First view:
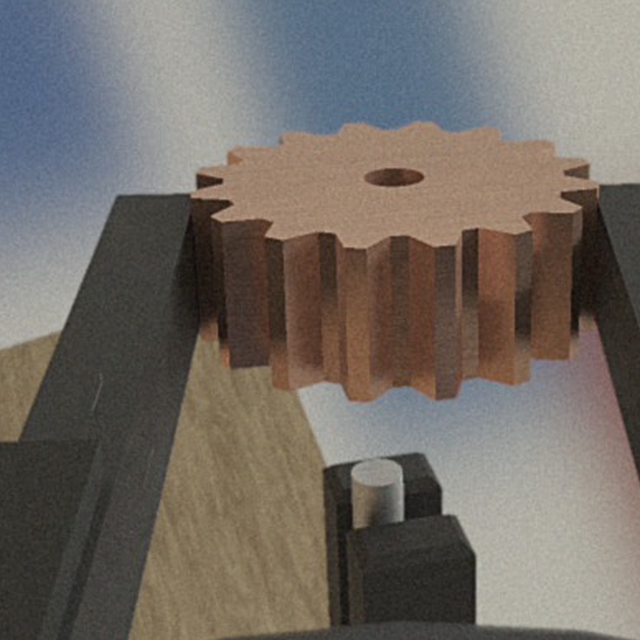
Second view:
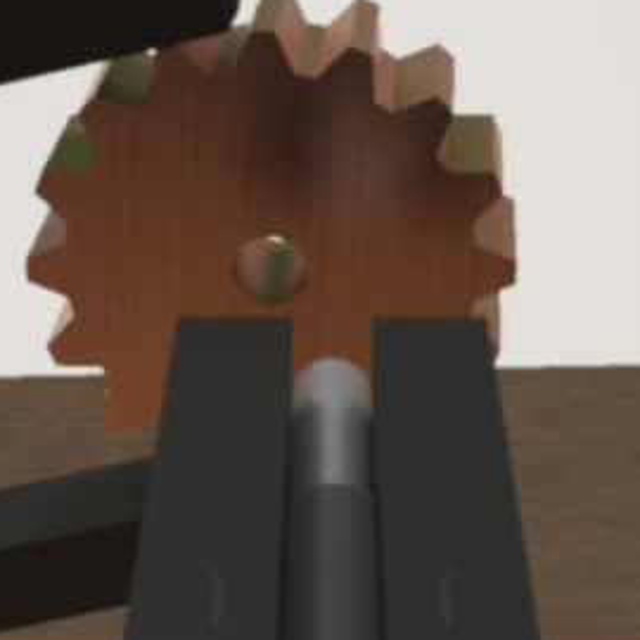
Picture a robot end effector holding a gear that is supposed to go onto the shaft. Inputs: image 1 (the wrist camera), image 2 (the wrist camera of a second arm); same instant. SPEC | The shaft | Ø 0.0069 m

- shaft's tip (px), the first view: [377, 472]
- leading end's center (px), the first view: [396, 316]
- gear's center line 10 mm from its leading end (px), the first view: [394, 241]
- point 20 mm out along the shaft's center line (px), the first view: [373, 340]
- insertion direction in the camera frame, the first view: [0.02, 0.91, 0.41]
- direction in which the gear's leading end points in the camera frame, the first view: [0.02, 0.93, 0.36]
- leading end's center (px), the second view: [269, 272]
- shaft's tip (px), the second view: [331, 394]
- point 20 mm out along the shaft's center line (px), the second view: [331, 310]
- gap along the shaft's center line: 26.2 mm
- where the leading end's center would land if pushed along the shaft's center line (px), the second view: [262, 376]
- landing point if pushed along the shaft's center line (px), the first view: [400, 494]
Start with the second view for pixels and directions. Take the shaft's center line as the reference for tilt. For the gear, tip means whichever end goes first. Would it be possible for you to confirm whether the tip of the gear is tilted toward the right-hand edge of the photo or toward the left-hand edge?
It is tilted toward the left-hand edge.
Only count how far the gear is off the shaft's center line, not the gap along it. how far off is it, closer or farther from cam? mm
closer, 1.4 mm
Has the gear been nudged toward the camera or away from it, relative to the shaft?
Toward it
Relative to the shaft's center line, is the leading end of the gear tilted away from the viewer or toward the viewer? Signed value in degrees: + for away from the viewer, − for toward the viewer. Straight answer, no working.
1
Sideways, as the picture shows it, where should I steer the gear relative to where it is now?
Further right
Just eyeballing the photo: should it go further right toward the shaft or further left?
It should go further right.
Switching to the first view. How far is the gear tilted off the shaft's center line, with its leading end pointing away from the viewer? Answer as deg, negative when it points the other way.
-3
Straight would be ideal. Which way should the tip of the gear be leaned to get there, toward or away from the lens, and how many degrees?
Away from the lens, 3°
